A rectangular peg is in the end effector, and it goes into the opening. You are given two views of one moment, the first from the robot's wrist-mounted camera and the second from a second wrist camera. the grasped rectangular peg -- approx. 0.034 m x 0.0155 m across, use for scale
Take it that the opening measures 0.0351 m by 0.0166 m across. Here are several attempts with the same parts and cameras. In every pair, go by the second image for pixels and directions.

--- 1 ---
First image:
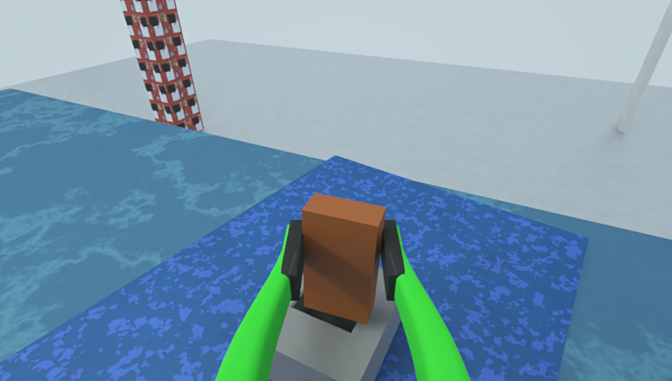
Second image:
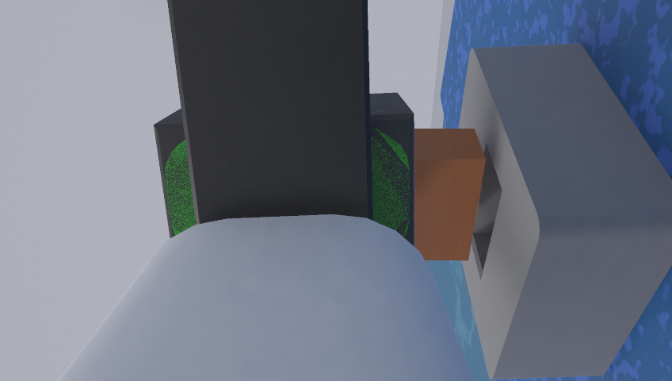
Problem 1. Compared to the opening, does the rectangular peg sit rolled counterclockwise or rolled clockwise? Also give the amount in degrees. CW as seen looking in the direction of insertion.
counterclockwise, 9°
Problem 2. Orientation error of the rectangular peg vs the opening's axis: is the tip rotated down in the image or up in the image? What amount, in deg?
down, 3°

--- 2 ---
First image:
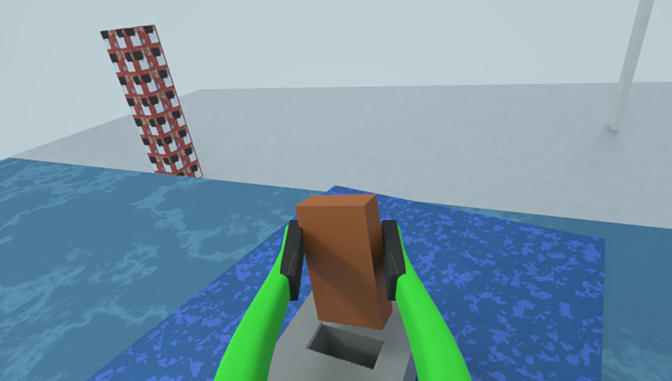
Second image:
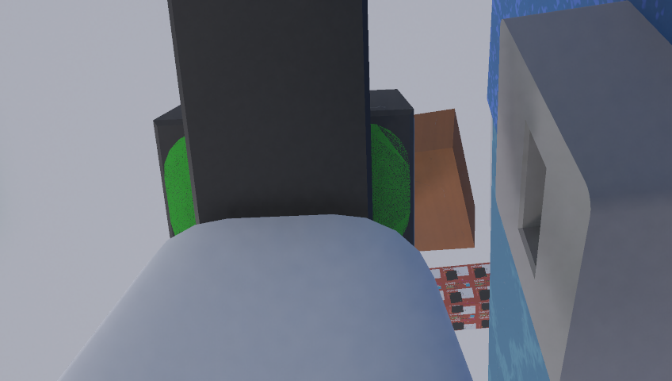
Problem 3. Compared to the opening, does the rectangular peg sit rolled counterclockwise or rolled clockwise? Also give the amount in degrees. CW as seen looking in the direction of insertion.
0°
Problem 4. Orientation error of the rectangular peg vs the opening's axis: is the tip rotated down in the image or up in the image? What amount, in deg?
down, 1°

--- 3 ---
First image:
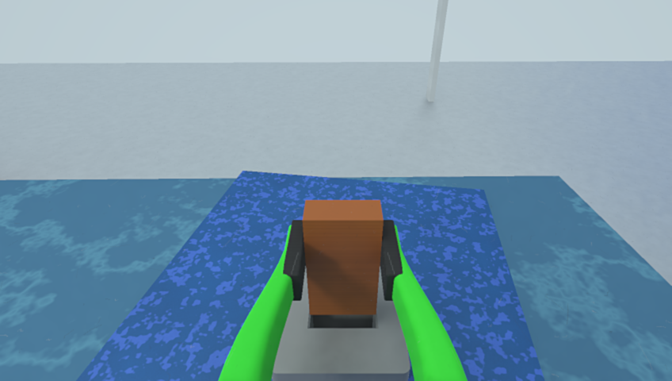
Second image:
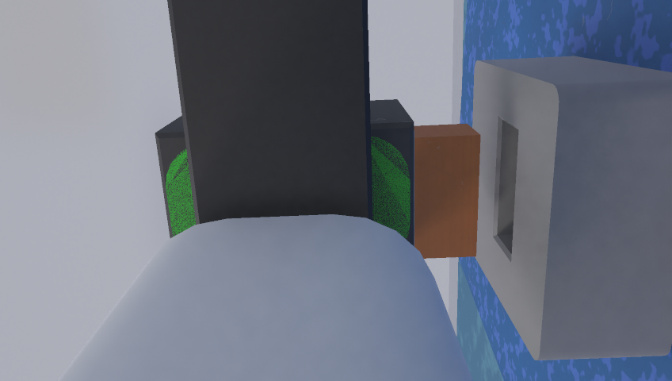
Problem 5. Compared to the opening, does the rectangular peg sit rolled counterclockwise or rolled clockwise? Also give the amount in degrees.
0°
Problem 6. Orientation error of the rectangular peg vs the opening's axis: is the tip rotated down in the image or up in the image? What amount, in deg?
0°
